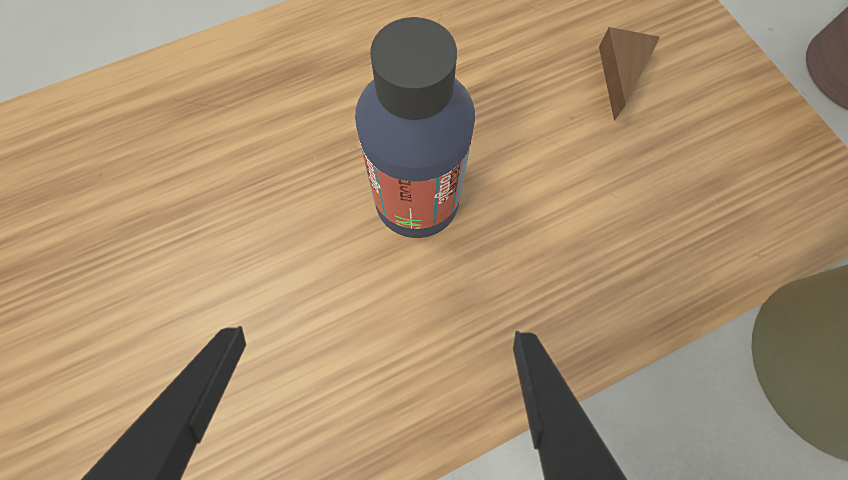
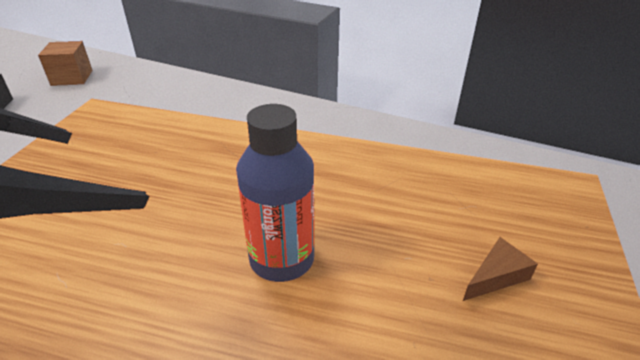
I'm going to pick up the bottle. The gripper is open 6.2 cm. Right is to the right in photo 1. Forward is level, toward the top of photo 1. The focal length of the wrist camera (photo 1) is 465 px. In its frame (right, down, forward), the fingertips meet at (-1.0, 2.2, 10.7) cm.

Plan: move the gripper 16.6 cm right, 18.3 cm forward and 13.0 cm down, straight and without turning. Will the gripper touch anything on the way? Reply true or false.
true

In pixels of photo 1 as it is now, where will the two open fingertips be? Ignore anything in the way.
(622, 64) and (722, 66)

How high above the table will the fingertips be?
0.0 cm

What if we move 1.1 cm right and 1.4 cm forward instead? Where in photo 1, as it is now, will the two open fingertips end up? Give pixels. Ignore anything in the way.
(295, 275) and (554, 279)

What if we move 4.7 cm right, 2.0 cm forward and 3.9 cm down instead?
(442, 286) and (633, 289)

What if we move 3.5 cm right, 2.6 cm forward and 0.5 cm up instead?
(398, 221) and (658, 225)
